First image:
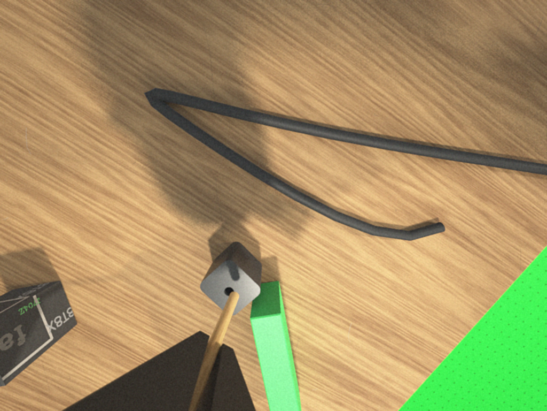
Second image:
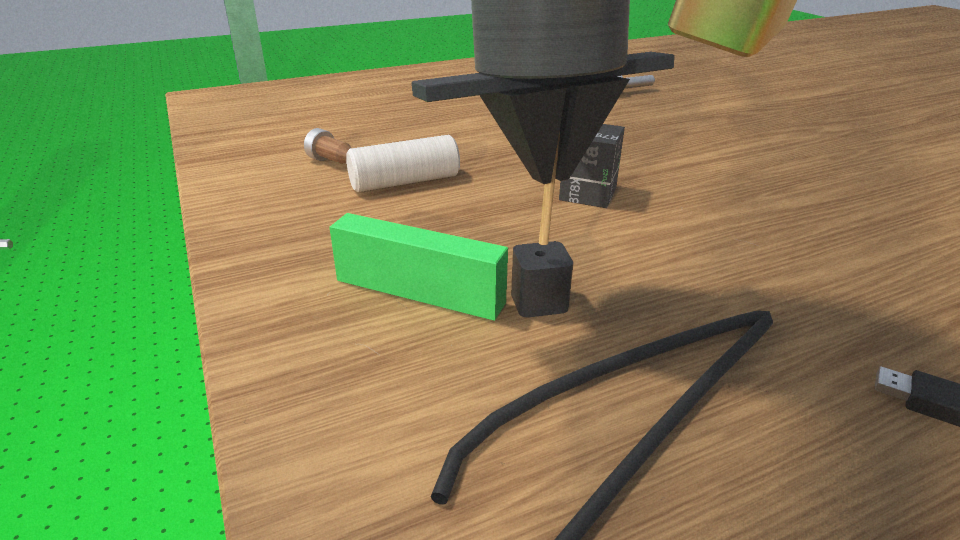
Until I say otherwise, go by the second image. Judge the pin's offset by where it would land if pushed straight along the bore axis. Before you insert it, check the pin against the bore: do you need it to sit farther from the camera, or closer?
Farther
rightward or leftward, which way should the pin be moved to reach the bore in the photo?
leftward
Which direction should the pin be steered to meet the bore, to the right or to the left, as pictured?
It should be steered to the left.
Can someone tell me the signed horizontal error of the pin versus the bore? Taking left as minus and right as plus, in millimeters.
+1.2 mm
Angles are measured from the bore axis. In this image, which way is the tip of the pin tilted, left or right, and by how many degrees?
Left, 2 degrees
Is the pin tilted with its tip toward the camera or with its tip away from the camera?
It's tilted 5° with its tip toward the camera.
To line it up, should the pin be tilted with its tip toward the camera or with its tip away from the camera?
Tilt it 5° with its tip away from the camera.
